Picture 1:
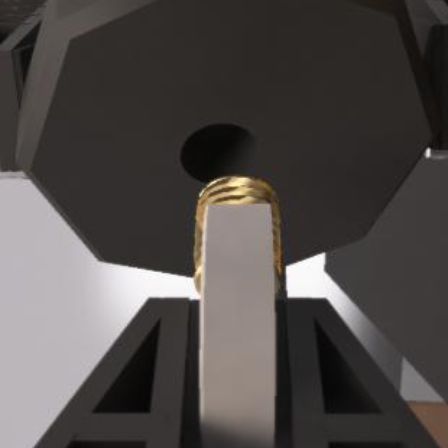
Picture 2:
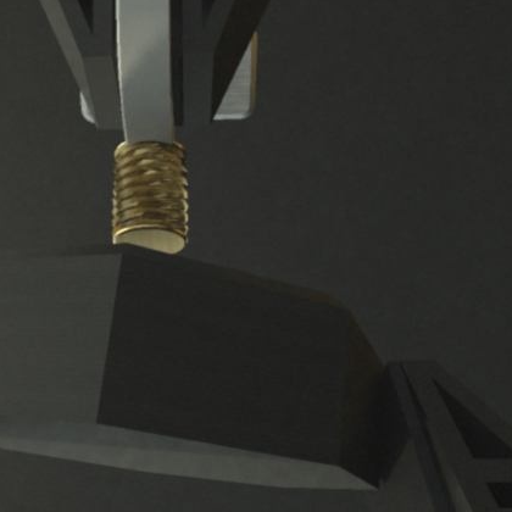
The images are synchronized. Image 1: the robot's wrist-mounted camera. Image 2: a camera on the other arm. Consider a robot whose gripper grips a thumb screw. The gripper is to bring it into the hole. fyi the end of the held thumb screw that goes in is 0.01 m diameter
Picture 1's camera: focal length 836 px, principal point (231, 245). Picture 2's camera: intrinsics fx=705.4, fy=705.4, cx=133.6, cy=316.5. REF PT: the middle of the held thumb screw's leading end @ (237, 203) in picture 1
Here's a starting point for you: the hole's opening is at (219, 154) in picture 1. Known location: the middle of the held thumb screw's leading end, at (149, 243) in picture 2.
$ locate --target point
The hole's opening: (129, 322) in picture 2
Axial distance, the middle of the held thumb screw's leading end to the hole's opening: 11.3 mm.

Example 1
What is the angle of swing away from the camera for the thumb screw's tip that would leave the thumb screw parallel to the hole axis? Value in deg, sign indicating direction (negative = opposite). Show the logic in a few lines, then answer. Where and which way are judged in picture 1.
If it were straight, the thumb screw would be seen about 44° from end-on
It's seen about 43° from end-on
Its tail end leans 44 - 43 = 1° closer to the camera, so its tip points farther from the camera
=> -1
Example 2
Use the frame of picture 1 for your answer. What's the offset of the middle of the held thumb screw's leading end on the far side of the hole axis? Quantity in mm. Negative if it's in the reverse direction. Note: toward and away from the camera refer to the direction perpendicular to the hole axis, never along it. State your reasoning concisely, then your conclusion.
Picture 1: tip at (237, 203), hole at (219, 154)
Picture 2: tip at (149, 243), hole at (129, 322)
Let g be the gap along the axis, d the offset away from picture 1's camera, and s the offset to the right in picture 1
s ≈ 1.2 mm
In picture 1 it looks 6.1 mm out along the axis: 0.65 g + 0.76 d - 0.01 s = 6.1
In picture 2 it looks 10.5 mm out along the axis: 0.97 g + 0.25 d = 10.5
Solving: g = 11.2 mm, d = -1.6 mm
=> -1.6
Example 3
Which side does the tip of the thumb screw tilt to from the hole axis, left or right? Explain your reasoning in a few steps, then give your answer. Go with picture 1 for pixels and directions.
Tip at (237, 203)
30 mm back along its center line: (237, 415)
If it were straight, that would be at (277, 416)
The difference has a component of 39.2 px left
At about 10.41 px/mm, that's 39.2 / 10.41 = 3.8 mm
Its tail end leans asin(3.8 / 30) = 7° that way, so its tip points right
=> right
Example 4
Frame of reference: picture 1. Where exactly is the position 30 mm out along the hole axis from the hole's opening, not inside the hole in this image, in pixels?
(251, 336)
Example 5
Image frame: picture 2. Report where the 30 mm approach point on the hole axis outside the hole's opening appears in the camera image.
(160, 108)
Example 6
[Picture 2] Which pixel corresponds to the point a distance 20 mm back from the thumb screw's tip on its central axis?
(150, 109)
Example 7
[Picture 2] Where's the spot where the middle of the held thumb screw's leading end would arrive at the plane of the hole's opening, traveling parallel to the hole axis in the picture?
(137, 327)
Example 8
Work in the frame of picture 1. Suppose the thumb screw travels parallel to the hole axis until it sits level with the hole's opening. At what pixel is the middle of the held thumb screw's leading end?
(226, 143)
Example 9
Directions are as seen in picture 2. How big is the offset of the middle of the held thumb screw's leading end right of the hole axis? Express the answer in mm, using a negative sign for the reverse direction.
1.1
